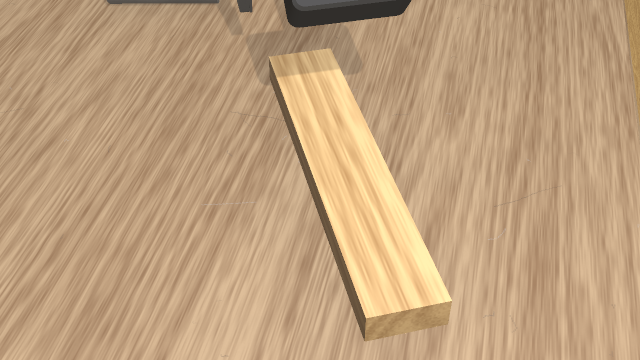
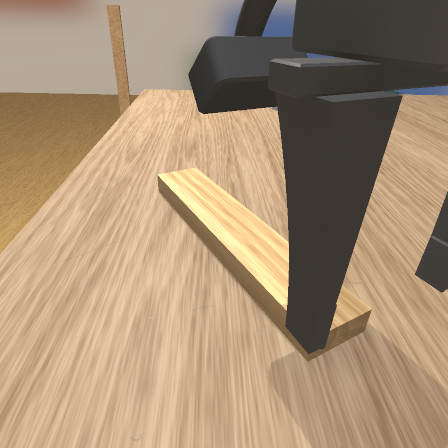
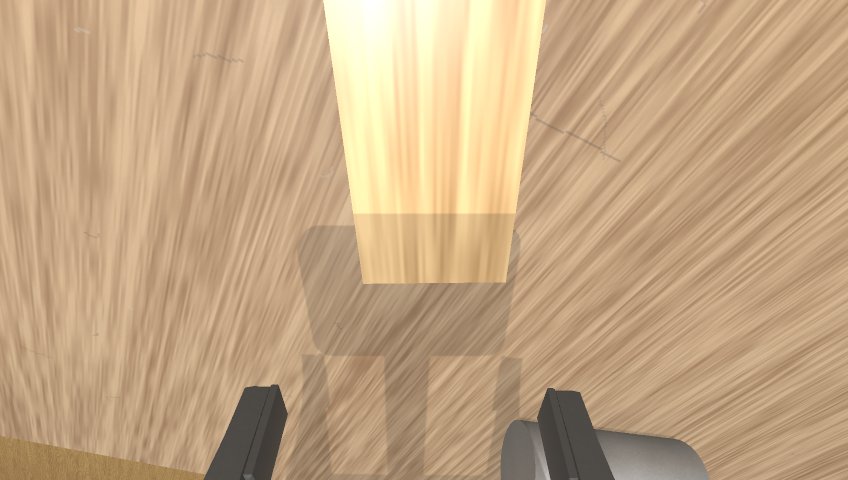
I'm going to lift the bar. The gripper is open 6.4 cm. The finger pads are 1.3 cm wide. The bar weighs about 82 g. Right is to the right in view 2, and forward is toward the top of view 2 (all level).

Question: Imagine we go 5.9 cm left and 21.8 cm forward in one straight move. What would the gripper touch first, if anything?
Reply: Nothing
